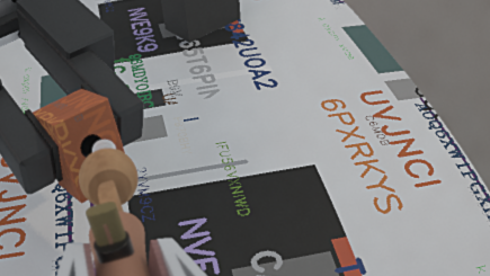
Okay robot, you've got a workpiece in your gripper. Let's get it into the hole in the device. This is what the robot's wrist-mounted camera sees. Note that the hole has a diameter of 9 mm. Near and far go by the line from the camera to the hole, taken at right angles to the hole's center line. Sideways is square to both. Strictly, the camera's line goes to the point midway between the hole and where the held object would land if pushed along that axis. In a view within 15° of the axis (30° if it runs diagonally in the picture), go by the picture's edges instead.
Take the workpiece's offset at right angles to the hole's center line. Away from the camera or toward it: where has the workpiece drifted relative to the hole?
Toward it
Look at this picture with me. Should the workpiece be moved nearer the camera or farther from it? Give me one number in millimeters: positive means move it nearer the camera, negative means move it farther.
-1.5 mm
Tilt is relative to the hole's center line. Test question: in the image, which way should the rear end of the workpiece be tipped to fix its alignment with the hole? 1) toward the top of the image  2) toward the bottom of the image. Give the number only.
1
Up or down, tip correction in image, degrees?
Down 19°
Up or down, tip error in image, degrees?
Up 19°
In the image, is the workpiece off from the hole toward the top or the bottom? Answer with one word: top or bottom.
top
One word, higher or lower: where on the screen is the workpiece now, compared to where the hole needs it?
higher
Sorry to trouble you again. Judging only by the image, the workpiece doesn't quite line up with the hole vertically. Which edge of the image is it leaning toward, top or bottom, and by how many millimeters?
Top, 1.7 mm
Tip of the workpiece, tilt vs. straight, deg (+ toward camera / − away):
-16°
